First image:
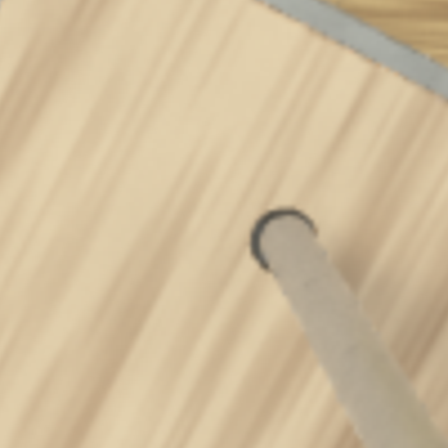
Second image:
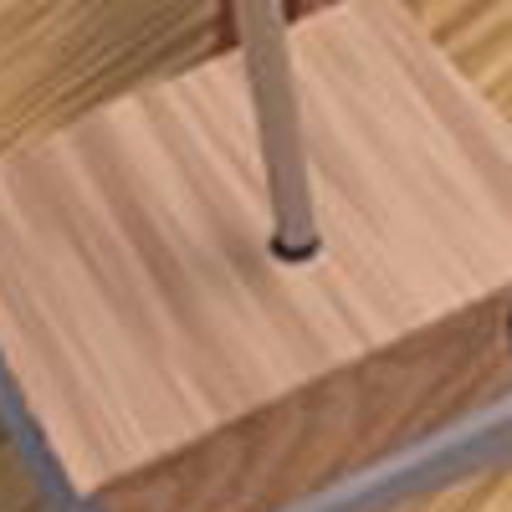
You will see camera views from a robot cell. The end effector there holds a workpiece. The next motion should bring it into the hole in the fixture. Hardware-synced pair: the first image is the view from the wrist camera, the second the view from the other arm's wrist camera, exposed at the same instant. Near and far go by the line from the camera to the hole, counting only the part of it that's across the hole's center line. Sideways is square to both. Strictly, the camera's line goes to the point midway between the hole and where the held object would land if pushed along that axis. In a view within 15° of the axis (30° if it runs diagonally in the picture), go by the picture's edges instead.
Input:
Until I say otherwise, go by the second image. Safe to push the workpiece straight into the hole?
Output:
Yes. It's lined up and straight, so guide it straight in.
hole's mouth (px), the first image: [284, 241]
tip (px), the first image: [287, 242]
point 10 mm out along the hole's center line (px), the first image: [294, 265]
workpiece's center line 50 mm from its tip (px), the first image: [369, 383]
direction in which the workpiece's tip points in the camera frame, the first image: [-0.22, -0.28, 0.94]
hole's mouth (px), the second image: [294, 242]
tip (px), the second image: [296, 230]
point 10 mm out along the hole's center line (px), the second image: [288, 197]
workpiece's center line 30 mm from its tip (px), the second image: [272, 88]
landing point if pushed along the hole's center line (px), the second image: [298, 244]
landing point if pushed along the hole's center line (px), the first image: [284, 235]
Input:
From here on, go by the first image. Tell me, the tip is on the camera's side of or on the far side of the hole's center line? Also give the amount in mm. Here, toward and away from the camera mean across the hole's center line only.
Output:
camera's side, 0.6 mm
